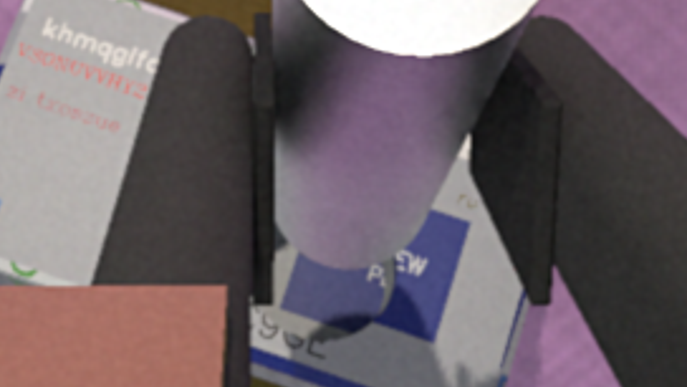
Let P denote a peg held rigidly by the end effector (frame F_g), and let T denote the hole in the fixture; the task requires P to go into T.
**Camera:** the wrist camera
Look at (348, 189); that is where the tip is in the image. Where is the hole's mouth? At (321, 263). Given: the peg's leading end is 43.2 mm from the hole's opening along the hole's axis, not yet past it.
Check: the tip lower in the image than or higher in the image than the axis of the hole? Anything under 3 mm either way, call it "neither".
neither
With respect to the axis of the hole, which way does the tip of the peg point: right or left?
Right
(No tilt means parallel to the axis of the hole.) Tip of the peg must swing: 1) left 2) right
1
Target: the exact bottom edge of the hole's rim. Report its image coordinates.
(322, 341)
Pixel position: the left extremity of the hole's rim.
(244, 263)
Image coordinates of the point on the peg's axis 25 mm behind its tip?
(363, 132)
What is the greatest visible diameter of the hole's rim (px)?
154
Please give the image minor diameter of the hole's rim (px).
150
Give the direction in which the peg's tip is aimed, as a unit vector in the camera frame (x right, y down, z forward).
[0.00, 0.29, 0.96]
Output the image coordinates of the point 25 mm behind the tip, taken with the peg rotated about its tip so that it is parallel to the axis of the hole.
(372, 132)
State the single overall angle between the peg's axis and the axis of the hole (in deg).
2
